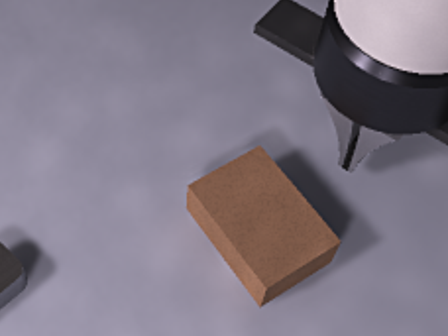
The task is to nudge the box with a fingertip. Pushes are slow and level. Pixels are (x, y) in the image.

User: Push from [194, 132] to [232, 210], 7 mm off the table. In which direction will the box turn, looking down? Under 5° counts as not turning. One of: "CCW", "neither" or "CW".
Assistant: CCW
